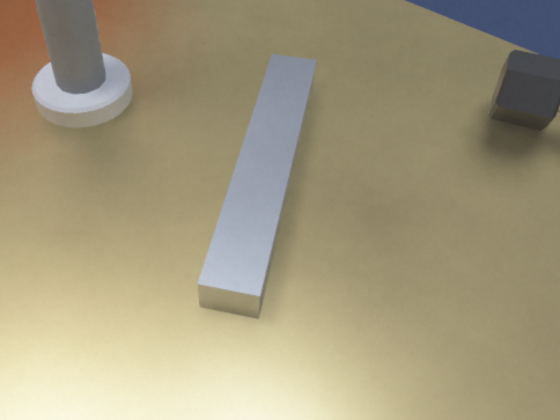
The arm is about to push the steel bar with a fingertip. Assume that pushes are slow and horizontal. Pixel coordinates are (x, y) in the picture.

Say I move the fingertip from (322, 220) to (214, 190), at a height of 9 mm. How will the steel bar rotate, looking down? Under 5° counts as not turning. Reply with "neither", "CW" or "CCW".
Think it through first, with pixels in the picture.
In the picture, it goes mostly left.
The center of mass is at (266, 166). Projected to the push's height, it's at (266, 171).
The push's line passes below the center of mass.
Pushing left, below the center of mass, turns it clockwise.
Answer: CW
